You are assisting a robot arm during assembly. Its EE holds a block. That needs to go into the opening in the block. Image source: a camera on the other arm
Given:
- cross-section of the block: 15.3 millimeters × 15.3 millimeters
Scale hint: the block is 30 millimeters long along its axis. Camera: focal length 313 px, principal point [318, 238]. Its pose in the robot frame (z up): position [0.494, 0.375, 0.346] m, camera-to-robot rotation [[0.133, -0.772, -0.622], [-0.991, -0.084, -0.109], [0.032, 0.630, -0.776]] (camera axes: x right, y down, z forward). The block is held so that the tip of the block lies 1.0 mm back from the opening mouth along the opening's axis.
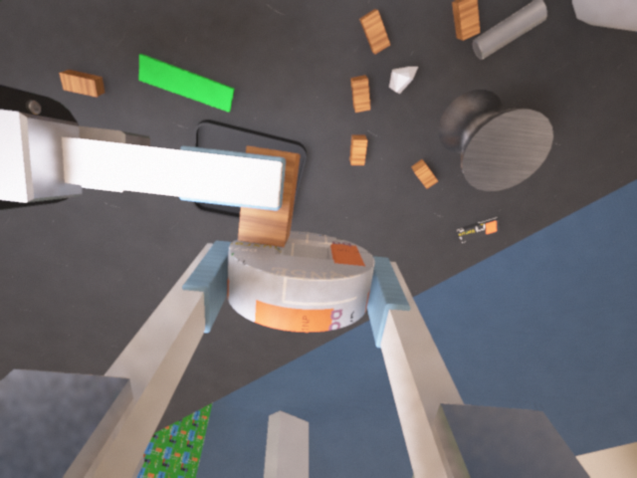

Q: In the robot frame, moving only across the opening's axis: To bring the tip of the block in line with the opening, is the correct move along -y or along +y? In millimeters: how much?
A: 14.3 mm -y
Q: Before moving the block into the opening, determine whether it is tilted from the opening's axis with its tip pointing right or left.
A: Left
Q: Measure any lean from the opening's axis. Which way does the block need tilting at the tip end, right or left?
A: Right
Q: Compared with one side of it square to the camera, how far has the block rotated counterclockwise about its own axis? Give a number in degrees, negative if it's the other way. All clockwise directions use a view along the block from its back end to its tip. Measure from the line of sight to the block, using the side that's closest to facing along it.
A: -9
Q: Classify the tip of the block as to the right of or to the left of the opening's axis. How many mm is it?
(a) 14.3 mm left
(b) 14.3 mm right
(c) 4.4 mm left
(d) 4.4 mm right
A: a
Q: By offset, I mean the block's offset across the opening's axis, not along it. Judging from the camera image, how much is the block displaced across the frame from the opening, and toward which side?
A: 14.3 mm toward the left
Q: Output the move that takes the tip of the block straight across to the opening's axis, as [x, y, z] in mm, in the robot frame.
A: [1.6, -14.3, 3.8]
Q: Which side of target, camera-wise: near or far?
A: Far.
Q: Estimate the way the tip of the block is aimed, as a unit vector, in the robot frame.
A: [-0.91, 0.04, 0.41]
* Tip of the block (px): [265, 238]
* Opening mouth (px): [306, 247]
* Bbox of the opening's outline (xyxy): [279, 239, 331, 258]
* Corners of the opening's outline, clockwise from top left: [284, 239], [328, 243], [331, 258], [279, 253]
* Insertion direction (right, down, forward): [-0.11, 0.96, 0.27]
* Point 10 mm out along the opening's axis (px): [309, 219]
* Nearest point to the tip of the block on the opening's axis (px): [306, 245]
